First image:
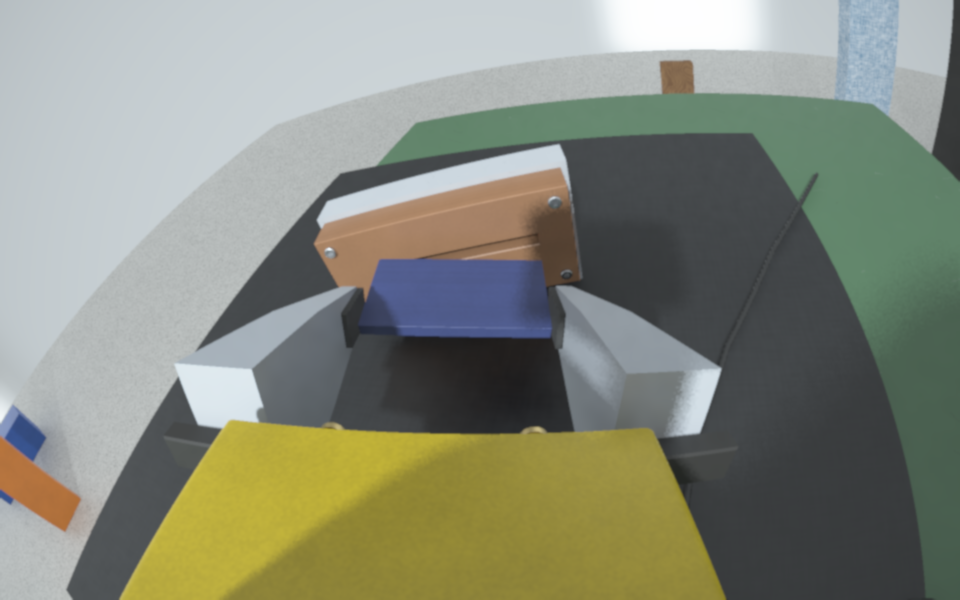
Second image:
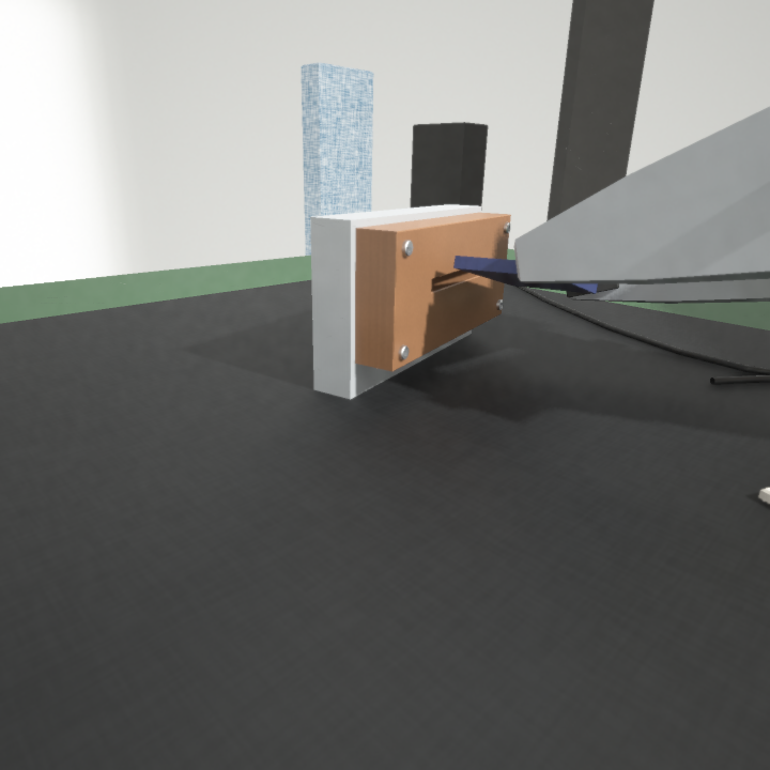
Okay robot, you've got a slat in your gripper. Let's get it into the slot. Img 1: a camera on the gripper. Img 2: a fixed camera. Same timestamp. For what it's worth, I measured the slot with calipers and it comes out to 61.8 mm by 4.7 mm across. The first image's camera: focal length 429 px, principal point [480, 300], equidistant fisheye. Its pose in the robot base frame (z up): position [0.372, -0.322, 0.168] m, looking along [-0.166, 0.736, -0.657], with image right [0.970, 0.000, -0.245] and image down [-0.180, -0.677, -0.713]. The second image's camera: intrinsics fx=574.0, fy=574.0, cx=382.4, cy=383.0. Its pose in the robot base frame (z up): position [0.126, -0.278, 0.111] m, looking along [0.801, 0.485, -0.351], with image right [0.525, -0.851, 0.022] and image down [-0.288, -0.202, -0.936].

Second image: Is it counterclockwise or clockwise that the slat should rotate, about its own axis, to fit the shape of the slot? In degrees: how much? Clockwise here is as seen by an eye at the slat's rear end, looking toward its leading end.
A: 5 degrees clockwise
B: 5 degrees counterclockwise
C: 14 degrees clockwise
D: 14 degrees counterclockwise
D
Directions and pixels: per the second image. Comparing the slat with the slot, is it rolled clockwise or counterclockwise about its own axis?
Clockwise
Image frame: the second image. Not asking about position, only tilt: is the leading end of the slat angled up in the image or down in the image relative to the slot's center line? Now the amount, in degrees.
Down, 1 degree
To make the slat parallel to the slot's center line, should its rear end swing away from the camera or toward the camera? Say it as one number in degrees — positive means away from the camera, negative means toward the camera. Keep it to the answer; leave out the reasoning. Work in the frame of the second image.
1
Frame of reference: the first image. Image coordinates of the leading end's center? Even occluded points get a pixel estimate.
[459, 263]
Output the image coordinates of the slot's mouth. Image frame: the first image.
[461, 254]
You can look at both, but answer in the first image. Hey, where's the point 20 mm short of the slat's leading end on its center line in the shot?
[456, 298]
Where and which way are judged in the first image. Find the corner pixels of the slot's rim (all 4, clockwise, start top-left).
[386, 265], [537, 234], [539, 243], [391, 274]
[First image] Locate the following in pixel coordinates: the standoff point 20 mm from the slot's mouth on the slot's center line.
[459, 287]
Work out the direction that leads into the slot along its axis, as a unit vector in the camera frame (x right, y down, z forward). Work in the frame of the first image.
[0.00, -0.68, 0.74]
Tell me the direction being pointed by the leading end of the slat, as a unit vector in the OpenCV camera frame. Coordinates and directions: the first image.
[0.02, -0.66, 0.75]
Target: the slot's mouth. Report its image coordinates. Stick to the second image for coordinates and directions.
[467, 274]
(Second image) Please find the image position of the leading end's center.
[486, 272]
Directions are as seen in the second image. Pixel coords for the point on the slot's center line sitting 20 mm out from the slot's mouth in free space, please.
[515, 280]
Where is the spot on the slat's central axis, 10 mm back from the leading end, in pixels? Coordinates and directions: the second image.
[510, 274]
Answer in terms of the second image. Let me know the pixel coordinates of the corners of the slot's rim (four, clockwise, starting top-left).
[432, 279], [496, 259], [495, 270], [431, 292]
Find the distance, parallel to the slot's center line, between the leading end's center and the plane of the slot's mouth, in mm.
8.0 mm
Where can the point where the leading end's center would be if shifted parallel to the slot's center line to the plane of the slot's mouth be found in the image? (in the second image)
[467, 270]
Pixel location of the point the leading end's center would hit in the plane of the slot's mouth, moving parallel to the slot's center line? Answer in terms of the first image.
[460, 251]
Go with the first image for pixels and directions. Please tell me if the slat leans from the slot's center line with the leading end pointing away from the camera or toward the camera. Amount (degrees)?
Away, 1 degree
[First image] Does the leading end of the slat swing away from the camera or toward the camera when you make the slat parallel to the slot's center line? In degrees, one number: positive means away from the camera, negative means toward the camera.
-1
